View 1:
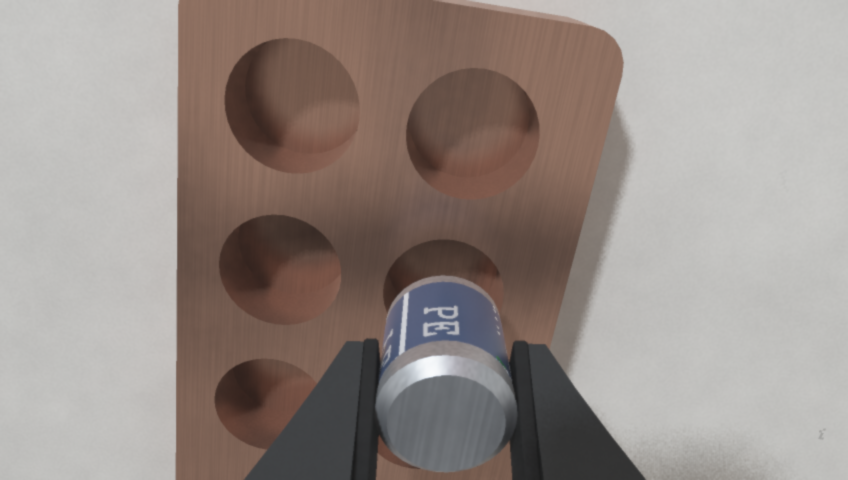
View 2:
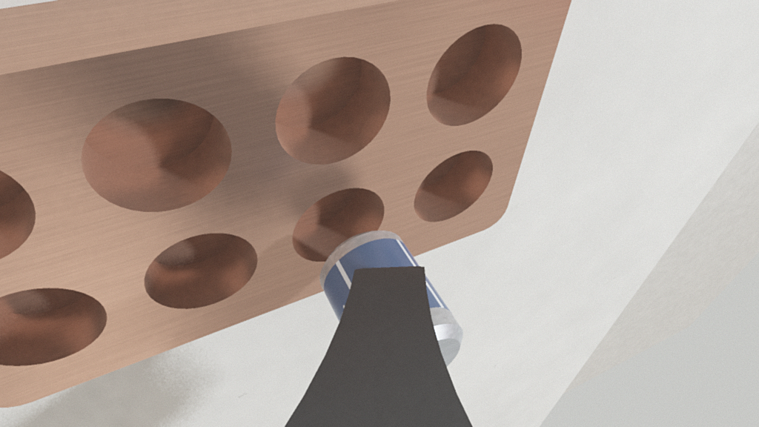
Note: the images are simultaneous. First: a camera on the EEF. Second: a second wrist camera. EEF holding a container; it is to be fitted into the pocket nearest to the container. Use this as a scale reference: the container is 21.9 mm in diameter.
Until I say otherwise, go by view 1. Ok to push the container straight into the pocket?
Yes. It's lined up and straight, so push it straight in.
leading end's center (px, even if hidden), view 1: (443, 321)
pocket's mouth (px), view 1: (443, 294)
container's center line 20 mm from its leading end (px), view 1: (444, 382)
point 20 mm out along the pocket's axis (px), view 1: (444, 346)
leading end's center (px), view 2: (359, 258)
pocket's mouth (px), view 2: (339, 226)
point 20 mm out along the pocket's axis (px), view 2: (374, 285)
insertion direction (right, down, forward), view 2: [-0.44, -0.66, 0.61]
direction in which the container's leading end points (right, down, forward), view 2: [-0.44, -0.66, 0.61]
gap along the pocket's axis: 11 mm
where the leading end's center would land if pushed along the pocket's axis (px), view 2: (340, 226)
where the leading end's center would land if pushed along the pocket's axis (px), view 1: (442, 294)
